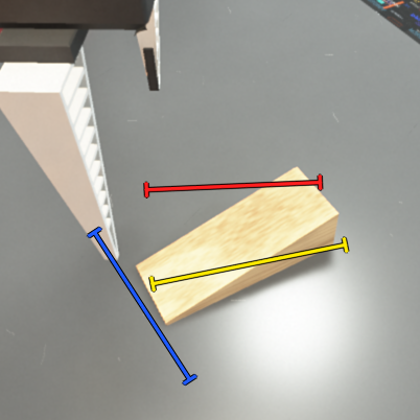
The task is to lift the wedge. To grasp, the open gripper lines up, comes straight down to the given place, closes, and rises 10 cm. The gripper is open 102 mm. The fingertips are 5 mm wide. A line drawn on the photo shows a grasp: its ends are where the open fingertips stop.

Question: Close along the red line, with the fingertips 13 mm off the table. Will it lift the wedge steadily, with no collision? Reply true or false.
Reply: false
